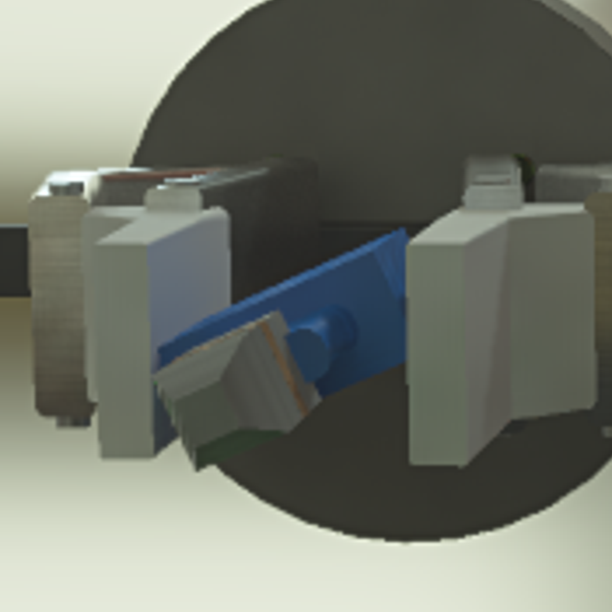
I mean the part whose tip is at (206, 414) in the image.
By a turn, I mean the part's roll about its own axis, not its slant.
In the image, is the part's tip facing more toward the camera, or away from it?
Toward
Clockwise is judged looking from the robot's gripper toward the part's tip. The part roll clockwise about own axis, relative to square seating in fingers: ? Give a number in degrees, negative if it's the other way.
+24
